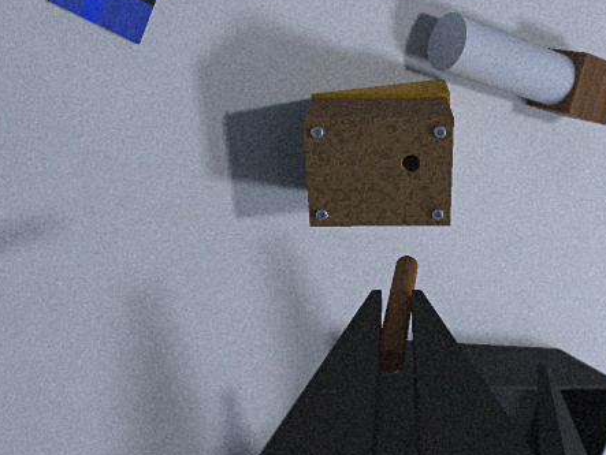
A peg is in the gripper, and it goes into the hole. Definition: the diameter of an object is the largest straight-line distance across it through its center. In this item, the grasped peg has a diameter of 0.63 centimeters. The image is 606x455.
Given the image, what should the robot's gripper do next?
Tilt the peg's tail end 5° right, pivoting on its tip. Move the peg 3 mm right and 5 mm towards the camera. Then slide it straight in.
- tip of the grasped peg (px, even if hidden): (407, 264)
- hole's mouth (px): (410, 163)
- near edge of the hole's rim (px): (410, 155)
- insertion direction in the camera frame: [0.00, -0.43, 0.90]
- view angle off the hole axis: 15°
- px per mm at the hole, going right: 2.5
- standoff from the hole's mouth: 89 mm
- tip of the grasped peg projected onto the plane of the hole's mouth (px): (403, 175)
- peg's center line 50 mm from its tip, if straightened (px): (410, 358)
